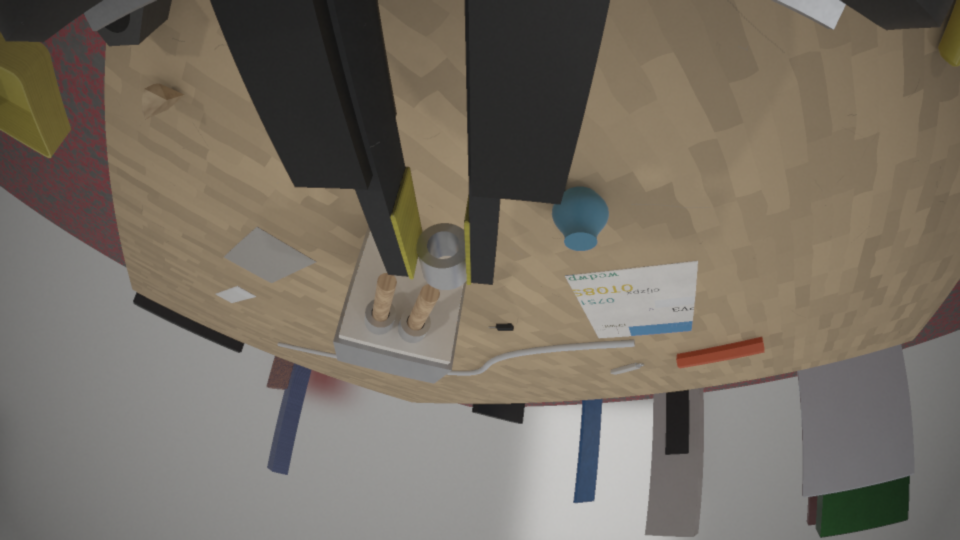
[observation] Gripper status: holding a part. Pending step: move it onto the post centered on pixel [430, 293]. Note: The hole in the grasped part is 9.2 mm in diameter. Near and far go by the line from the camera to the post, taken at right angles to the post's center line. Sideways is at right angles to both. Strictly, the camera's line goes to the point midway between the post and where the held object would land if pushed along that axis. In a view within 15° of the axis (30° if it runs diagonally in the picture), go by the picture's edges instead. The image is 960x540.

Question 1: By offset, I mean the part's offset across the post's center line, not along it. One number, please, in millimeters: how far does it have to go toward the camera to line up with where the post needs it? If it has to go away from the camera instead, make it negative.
-6.8 mm
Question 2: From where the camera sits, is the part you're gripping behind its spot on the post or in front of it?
In front
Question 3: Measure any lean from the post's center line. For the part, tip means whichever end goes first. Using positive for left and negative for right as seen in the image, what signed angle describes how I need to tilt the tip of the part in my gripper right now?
17°
